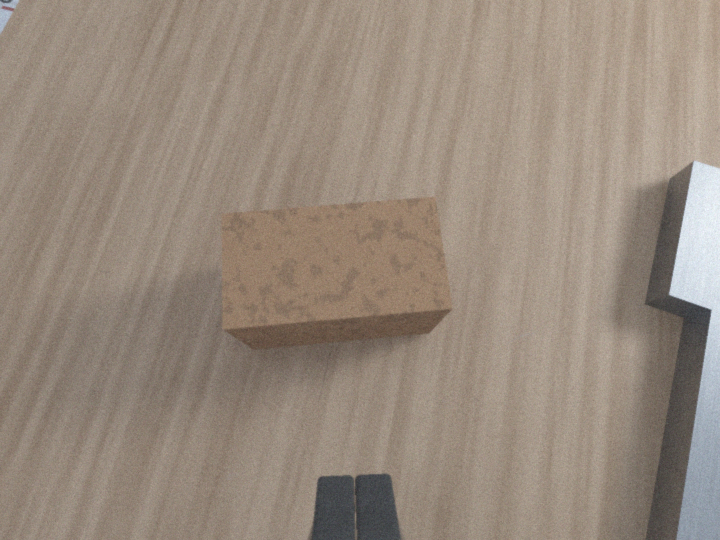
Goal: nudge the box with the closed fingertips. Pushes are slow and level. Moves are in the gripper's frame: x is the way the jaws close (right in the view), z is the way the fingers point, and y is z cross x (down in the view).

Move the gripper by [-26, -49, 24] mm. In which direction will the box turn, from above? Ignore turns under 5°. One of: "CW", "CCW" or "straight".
CW

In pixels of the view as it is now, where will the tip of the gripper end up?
[261, 300]

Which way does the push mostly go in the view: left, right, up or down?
up

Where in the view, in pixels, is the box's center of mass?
[336, 279]

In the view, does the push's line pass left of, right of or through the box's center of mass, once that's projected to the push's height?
Left of it
